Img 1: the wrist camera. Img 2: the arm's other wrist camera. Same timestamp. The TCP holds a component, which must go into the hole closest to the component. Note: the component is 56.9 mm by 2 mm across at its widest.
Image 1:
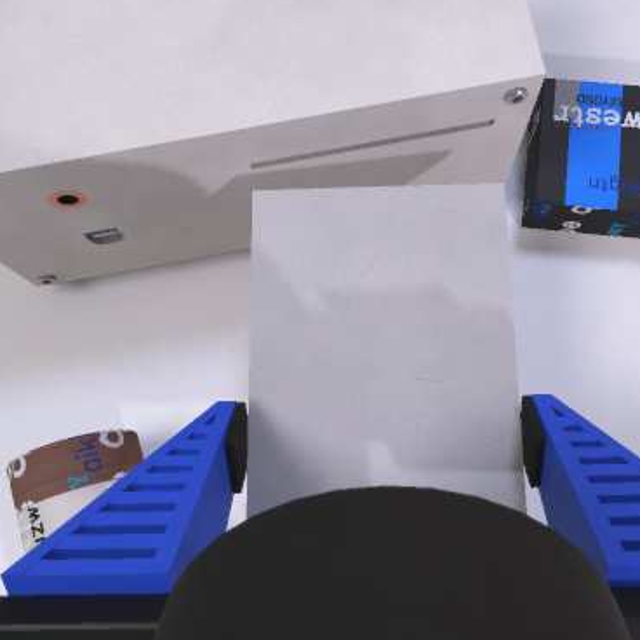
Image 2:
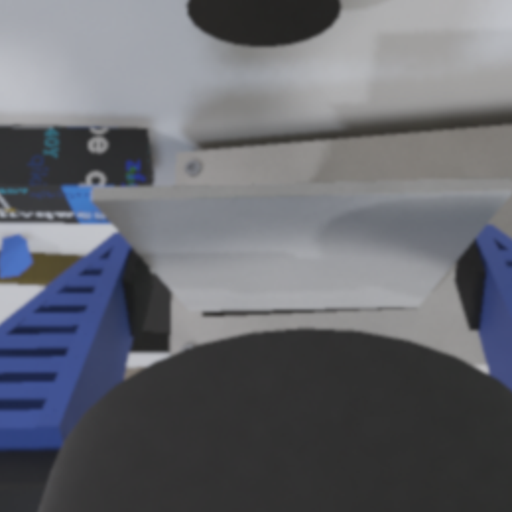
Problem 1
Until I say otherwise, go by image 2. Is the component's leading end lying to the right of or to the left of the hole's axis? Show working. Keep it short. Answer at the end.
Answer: Leading end at [303, 305], hole at [307, 308]
Gap along the axis ≈ 11.5 mm
Pushed straight in, it lands at [310, 312]
Its miss has a component of 3.4 px to the right
Scale that way ≈ 3.75 px/mm
Offset = 3.4 / 3.75 = 0.9 mm
Answer: right
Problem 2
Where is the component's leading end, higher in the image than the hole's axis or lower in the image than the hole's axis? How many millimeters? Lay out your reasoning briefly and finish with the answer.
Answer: Leading end at [303, 305], hole at [307, 308]
Gap along the axis ≈ 11.5 mm
Pushed straight in, it lands at [310, 312]
Its miss has a component of 4.1 px toward the bottom of the picture
Scale that way ≈ 3.8 px/mm
Offset = 4.1 / 3.8 = 1.1 mm
Answer: lower, 1.1 mm
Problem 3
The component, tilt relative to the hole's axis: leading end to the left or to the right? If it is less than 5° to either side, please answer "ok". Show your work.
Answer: Leading end at [303, 305]
50 mm back along its center line: [302, 262]
If it were straight, that would be at [260, 263]
The difference has a component of 41.3 px to the right
At about 5.16 px/mm, that's 41.3 / 5.16 = 8.0 mm
Its rear end leans asin(8.0 / 50) = 9° that way, so its leading end points to the left
Answer: left
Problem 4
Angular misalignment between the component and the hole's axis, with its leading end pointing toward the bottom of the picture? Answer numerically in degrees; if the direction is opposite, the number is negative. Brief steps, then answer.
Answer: Leading end at [303, 305]
50 mm back along its center line: [302, 262]
If it were straight, that would be at [260, 263]
The difference has a component of 0.6 px toward the top of the picture
At about 5.17 px/mm, that's 0.6 / 5.17 = 0.1 mm
Its rear end leans asin(0.1 / 50) = 0° that way
Answer: 0
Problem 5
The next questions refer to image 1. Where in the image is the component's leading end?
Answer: [377, 187]
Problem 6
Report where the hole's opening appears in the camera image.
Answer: [372, 144]
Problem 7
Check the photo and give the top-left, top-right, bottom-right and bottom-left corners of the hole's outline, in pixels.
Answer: [250, 163], [494, 119], [493, 125], [252, 169]
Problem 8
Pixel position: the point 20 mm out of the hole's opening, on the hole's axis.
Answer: [388, 223]
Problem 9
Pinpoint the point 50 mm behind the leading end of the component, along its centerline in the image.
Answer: [383, 406]
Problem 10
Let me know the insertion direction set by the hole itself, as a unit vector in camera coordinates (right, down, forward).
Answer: [-0.18, -0.96, 0.23]
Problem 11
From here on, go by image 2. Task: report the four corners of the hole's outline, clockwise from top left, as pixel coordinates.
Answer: [202, 307], [417, 298], [417, 308], [202, 317]
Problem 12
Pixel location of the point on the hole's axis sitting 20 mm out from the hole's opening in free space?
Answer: [293, 295]
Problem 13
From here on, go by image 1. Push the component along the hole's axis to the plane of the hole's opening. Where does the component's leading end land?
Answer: [368, 142]
